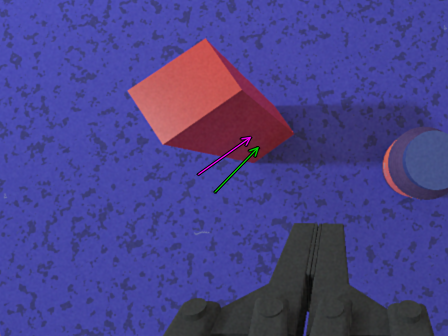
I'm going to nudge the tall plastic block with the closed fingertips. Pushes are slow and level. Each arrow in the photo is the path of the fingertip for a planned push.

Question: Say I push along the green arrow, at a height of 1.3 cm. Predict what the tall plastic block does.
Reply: It slides, and turns counterclockwise by about 25° (seen from above).
